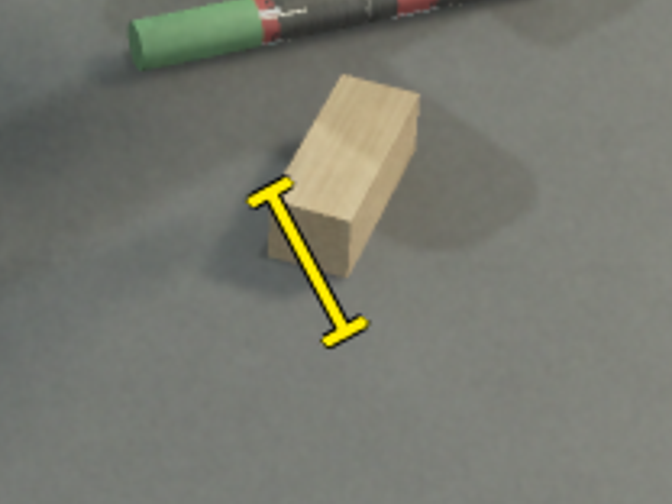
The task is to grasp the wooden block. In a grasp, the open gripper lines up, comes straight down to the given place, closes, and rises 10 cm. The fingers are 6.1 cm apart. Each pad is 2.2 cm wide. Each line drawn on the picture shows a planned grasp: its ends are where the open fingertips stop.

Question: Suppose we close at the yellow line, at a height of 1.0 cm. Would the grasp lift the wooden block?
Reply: No.
